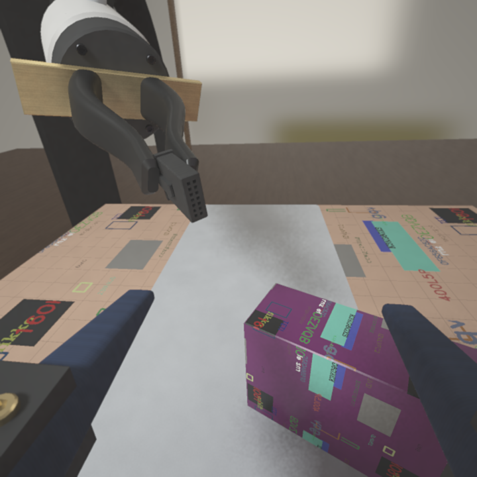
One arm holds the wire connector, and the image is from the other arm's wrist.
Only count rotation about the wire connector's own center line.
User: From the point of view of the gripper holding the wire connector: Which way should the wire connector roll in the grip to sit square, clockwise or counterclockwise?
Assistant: Counterclockwise

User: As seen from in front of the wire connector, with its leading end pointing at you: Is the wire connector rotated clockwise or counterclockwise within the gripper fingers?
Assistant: Counterclockwise

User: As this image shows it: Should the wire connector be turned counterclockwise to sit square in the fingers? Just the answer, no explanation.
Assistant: No

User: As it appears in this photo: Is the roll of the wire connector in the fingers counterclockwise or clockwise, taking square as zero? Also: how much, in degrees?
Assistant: Counterclockwise, 15.5°
